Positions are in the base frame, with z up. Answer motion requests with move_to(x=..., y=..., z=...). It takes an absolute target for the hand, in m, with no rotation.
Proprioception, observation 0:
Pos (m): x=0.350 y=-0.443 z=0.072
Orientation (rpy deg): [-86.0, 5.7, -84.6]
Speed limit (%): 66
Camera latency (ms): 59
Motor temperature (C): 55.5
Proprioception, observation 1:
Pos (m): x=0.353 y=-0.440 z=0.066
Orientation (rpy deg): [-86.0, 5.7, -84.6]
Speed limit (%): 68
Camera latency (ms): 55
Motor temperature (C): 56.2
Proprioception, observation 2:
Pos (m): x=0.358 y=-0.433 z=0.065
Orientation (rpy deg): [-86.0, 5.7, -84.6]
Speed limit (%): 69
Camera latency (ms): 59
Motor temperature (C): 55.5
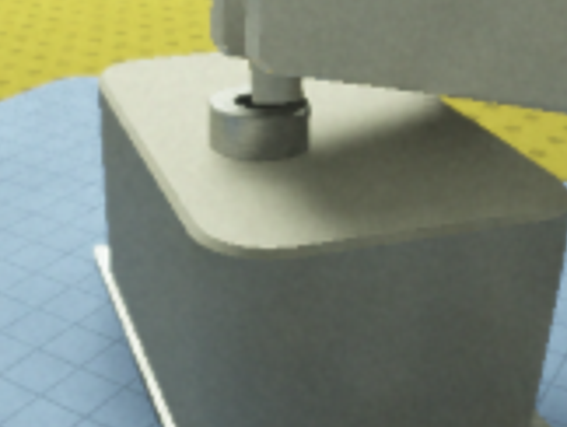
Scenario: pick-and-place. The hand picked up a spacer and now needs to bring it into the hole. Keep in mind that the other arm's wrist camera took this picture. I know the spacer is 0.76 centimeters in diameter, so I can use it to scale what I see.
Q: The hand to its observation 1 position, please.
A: move_to(x=0.353, y=-0.440, z=0.066)
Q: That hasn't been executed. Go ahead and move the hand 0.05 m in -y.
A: move_to(x=0.358, y=-0.483, z=0.065)
